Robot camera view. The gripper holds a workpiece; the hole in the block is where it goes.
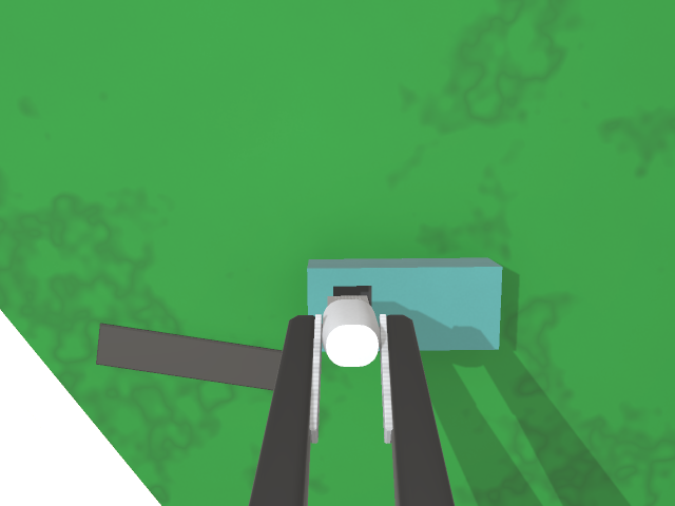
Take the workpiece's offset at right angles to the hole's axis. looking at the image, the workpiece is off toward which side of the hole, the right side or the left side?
the left side
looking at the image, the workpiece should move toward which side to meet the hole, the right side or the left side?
the right side
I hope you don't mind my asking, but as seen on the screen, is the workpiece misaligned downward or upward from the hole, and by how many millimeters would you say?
Upward, 0.7 mm
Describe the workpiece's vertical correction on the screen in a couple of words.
Move it down
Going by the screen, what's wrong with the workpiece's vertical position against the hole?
It's high
